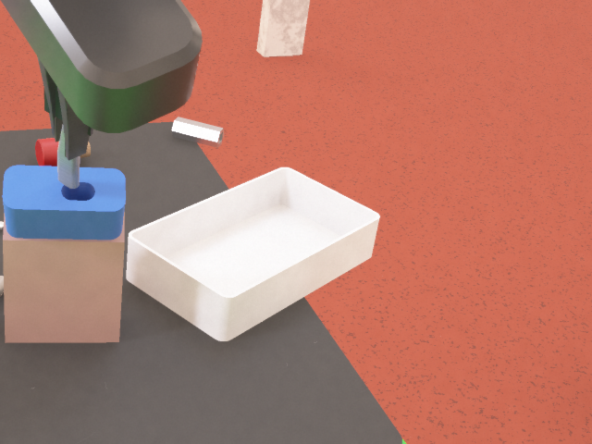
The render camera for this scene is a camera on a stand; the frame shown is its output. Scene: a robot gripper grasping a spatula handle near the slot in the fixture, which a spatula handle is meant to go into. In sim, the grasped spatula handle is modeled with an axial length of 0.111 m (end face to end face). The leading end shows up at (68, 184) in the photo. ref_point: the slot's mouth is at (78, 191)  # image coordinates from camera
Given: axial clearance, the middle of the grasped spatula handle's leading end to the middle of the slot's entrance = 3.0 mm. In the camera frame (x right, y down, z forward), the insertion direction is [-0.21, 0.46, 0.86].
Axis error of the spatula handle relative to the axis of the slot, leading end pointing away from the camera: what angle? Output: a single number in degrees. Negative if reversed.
0

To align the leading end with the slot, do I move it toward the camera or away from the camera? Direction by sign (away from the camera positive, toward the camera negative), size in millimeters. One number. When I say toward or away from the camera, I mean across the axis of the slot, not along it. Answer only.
-3.4

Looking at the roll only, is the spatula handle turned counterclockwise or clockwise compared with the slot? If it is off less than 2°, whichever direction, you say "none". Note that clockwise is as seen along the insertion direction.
clockwise

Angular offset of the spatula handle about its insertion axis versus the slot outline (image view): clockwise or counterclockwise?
clockwise

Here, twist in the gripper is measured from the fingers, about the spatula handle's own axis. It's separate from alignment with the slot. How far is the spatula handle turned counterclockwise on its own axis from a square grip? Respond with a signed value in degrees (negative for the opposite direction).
29

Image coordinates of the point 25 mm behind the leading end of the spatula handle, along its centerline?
(68, 163)

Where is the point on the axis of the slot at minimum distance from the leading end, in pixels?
(78, 189)

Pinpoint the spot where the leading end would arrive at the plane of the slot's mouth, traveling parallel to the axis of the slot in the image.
(68, 186)

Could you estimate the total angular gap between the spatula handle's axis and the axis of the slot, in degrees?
0°
